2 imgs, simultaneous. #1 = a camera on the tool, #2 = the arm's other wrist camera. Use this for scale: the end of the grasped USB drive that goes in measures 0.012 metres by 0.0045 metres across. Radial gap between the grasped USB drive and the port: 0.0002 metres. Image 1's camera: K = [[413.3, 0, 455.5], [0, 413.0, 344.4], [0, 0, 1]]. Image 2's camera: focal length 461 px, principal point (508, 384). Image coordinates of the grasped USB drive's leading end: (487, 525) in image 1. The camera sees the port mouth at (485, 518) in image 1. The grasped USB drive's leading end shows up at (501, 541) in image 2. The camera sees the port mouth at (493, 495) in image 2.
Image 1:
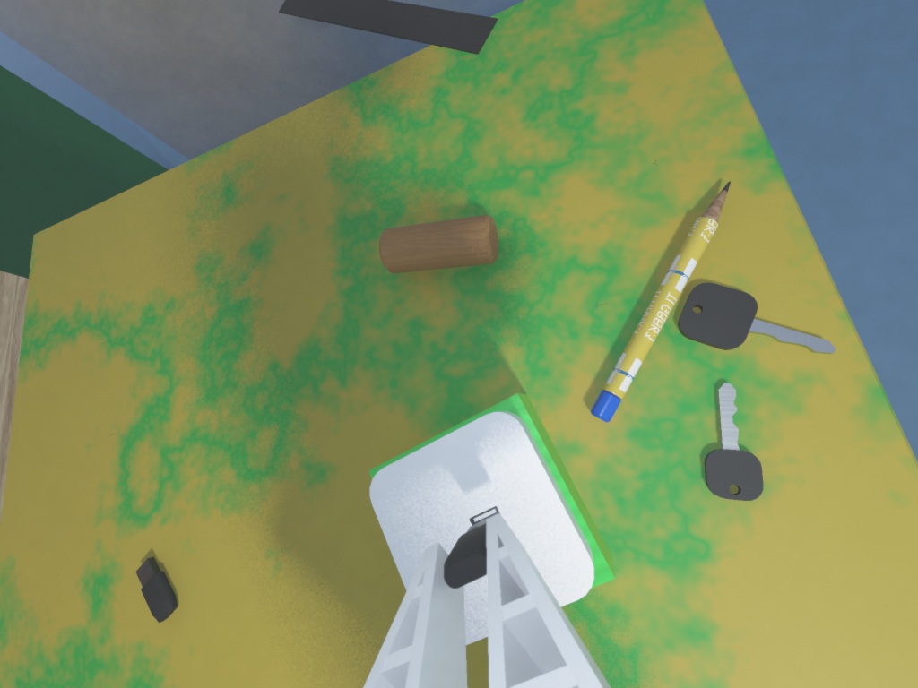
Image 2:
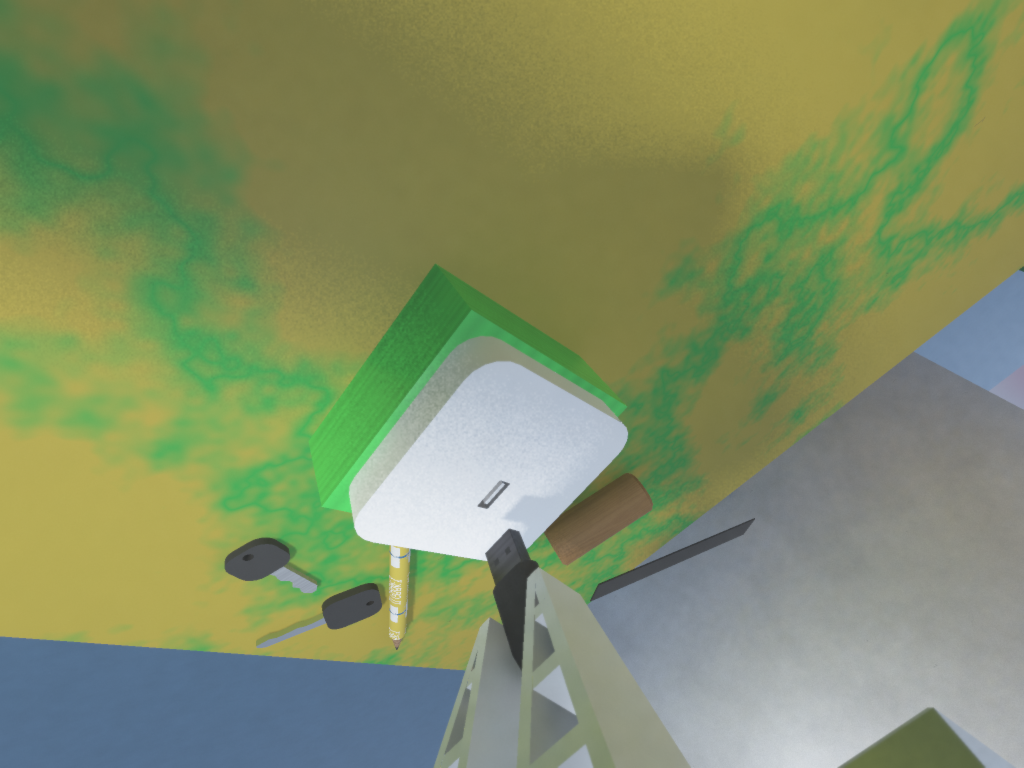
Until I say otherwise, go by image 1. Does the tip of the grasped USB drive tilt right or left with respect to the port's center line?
Left
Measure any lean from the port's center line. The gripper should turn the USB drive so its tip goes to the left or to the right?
So the tip goes to the right.
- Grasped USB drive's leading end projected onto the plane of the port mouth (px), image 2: (484, 503)
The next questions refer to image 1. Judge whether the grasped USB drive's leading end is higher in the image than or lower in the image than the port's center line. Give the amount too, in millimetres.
1.7 mm higher
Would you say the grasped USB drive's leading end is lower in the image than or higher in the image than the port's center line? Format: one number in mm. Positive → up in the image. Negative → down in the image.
1.7
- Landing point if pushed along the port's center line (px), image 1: (495, 514)
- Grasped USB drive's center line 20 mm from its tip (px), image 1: (477, 547)
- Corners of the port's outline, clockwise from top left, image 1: (468, 518), (496, 505), (502, 517), (474, 530)
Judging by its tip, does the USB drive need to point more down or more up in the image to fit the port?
down
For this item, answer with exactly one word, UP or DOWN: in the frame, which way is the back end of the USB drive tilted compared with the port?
DOWN
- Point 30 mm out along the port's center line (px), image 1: (465, 543)
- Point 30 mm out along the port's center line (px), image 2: (531, 575)
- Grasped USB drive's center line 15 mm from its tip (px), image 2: (518, 586)
